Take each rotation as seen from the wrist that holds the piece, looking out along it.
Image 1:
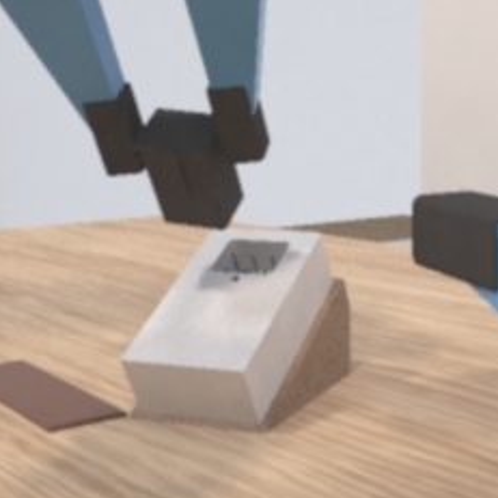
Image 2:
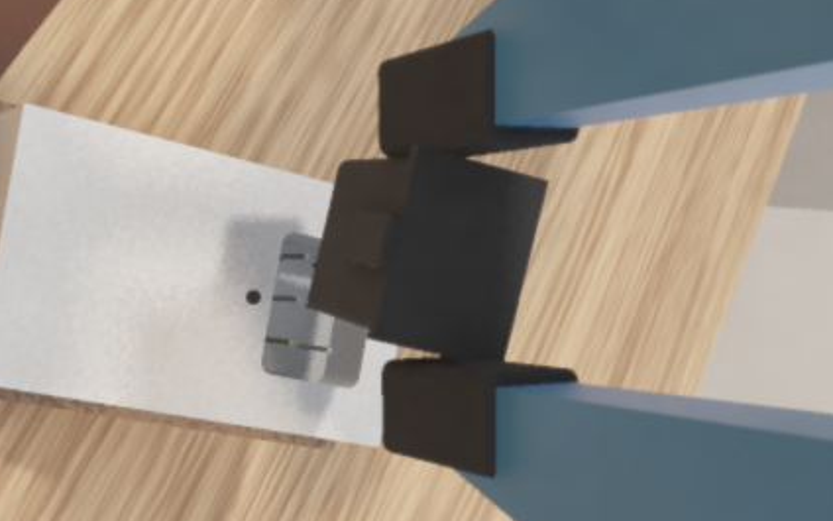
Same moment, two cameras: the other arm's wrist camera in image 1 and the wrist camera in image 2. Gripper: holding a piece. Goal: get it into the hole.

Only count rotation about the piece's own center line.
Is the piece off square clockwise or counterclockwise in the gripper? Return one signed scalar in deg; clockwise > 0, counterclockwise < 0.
14
